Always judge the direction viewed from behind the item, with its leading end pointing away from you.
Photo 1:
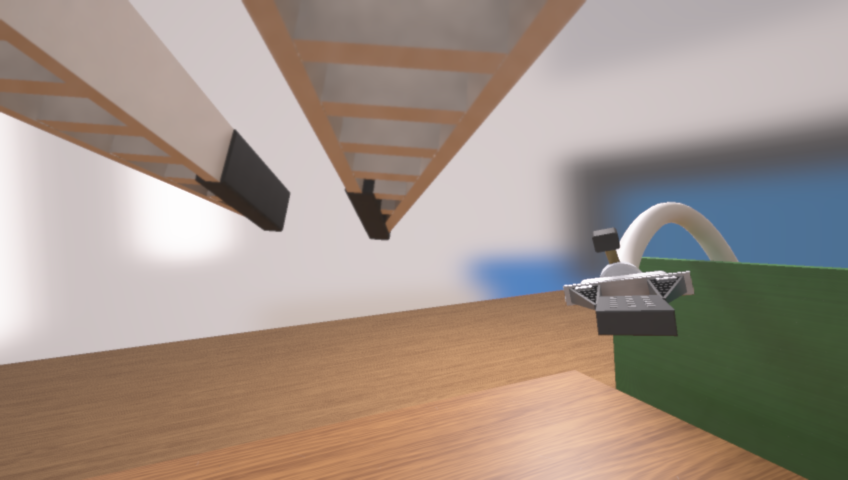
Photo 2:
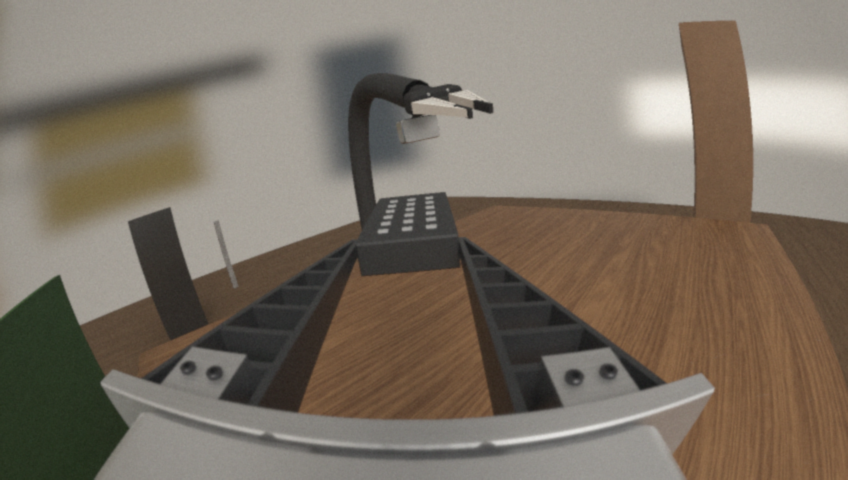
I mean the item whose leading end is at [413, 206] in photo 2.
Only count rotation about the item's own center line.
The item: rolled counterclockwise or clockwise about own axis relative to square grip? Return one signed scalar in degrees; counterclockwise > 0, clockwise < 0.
4
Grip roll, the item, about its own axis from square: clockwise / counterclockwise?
Counterclockwise
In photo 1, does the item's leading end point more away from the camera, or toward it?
Toward
